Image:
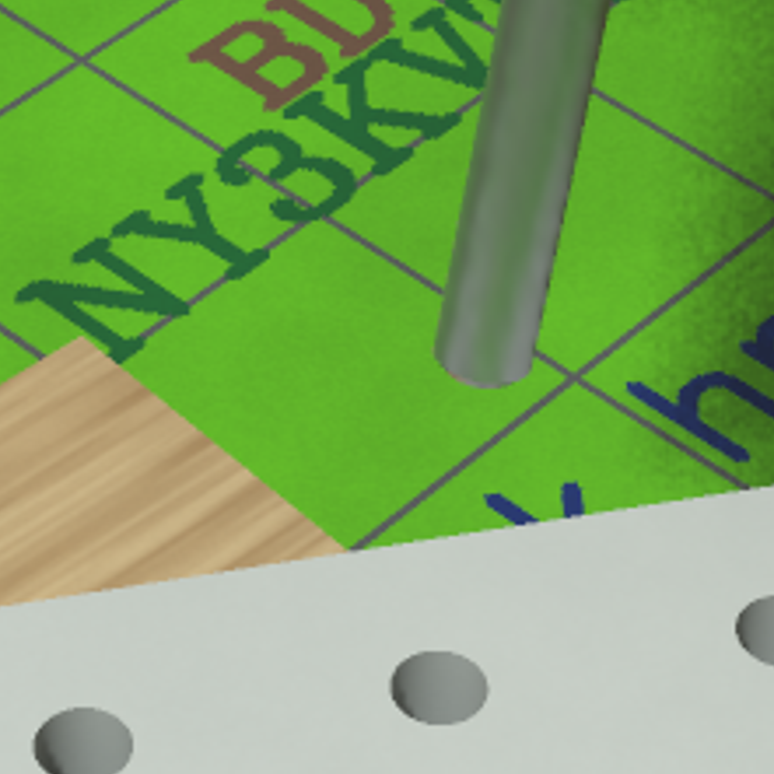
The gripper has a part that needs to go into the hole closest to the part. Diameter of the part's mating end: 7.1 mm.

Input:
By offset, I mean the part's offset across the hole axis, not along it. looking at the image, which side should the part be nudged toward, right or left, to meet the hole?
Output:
left

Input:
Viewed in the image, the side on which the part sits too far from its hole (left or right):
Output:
Right

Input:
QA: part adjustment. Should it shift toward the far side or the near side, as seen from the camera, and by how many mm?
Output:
Near side, 7.8 mm

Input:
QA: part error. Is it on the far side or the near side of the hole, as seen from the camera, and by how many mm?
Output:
Far side, 7.8 mm

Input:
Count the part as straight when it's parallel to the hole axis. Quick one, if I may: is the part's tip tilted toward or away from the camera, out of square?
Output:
Toward

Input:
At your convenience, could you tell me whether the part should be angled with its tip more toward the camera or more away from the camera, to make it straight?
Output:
Away

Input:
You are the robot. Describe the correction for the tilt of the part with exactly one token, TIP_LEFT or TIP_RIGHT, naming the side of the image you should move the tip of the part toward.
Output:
TIP_RIGHT
